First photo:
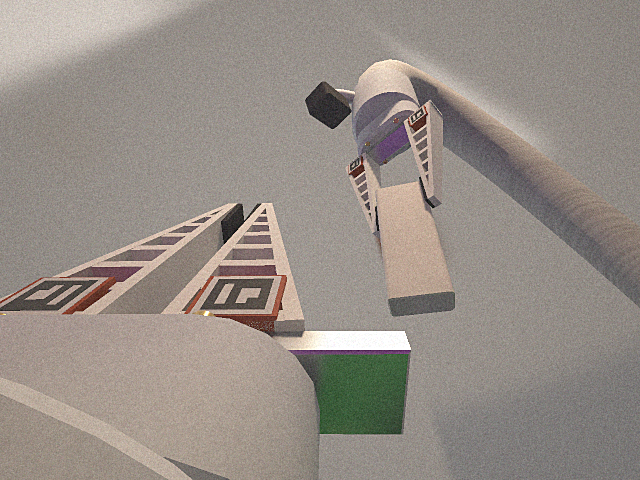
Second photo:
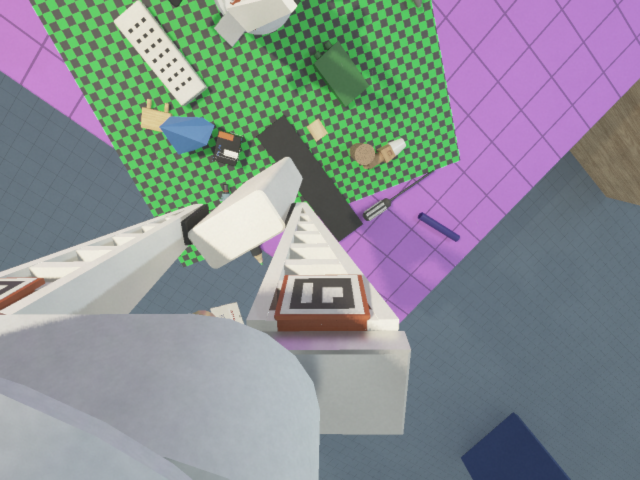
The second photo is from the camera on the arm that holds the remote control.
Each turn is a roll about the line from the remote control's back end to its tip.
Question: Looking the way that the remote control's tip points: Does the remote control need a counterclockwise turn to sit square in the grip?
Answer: No

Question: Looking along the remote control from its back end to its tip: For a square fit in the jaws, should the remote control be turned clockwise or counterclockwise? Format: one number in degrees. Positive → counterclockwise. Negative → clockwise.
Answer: -29.4

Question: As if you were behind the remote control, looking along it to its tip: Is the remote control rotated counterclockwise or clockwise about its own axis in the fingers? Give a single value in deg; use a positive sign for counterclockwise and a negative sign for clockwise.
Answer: +29.4

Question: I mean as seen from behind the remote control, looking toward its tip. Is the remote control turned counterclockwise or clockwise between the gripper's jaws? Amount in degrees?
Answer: Counterclockwise, 29.4 deg
